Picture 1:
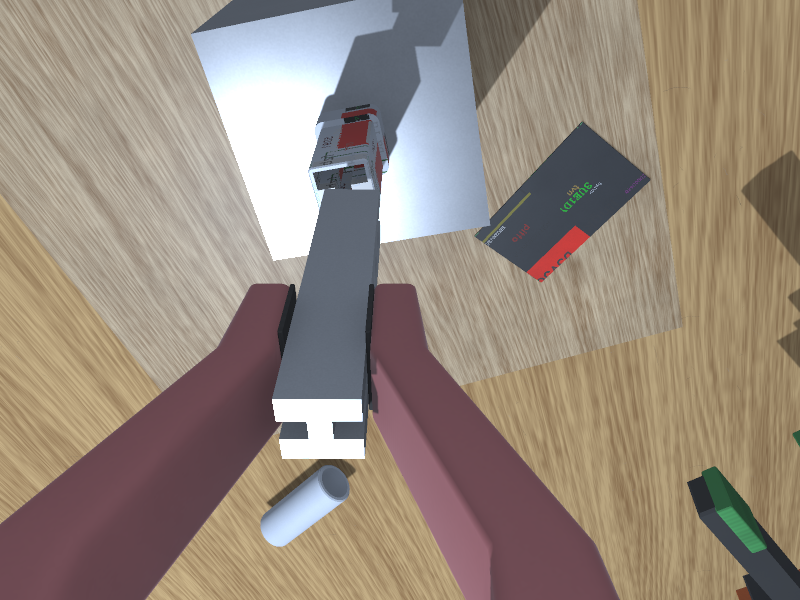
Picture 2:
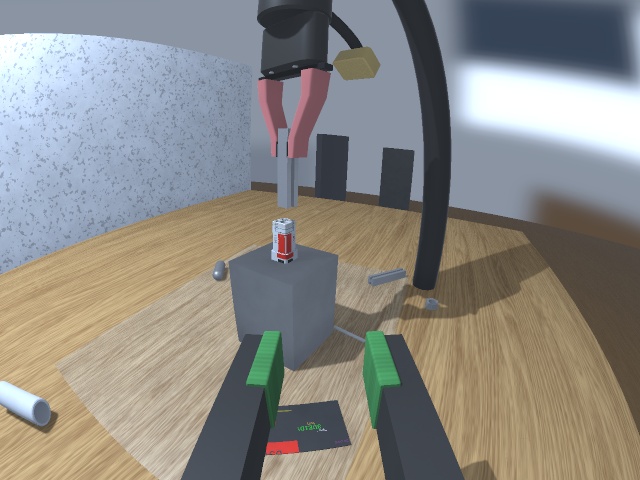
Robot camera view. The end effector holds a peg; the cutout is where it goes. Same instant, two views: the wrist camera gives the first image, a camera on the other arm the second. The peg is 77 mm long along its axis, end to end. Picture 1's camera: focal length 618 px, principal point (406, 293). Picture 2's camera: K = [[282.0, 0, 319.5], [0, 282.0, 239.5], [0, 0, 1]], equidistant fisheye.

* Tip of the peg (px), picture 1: (353, 213)

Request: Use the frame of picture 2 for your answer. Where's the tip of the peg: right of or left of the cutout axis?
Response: Right

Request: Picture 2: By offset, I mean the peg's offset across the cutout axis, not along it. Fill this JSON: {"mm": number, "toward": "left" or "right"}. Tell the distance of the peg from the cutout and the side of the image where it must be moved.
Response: {"mm": 3, "toward": "left"}
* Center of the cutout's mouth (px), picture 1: (344, 191)
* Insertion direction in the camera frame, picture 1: [0.00, -0.57, 0.82]
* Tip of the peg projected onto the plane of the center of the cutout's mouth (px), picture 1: (357, 188)
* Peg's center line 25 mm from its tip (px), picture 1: (345, 263)
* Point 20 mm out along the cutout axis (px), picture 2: (284, 201)

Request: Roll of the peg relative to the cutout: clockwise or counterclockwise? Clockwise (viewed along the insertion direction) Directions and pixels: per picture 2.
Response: Clockwise

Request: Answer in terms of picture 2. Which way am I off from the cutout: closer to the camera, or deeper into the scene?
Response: Closer to the camera.
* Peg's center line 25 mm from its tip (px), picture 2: (287, 181)
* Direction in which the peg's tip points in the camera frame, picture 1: [0.00, -0.57, 0.82]
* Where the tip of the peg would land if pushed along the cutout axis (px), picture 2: (287, 221)
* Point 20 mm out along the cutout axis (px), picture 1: (338, 225)
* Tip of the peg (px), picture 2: (287, 206)
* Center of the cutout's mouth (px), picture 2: (284, 220)
